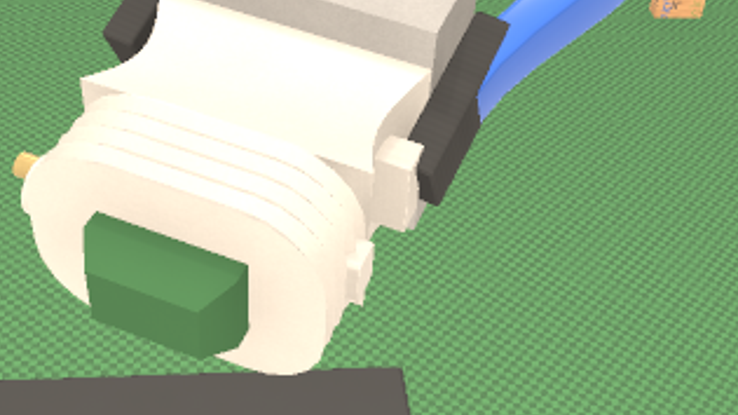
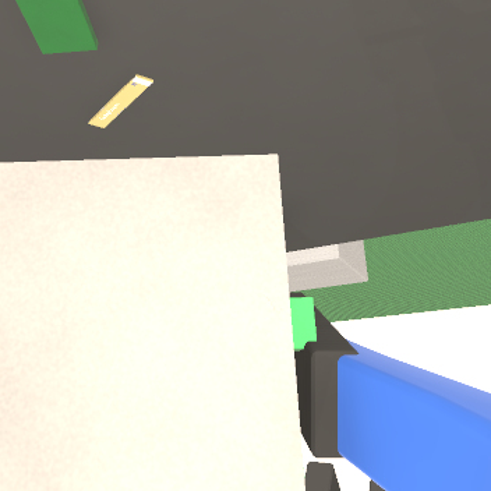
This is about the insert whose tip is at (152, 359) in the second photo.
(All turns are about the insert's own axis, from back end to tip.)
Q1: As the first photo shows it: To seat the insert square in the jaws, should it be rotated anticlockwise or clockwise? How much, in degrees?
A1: Clockwise, 1°
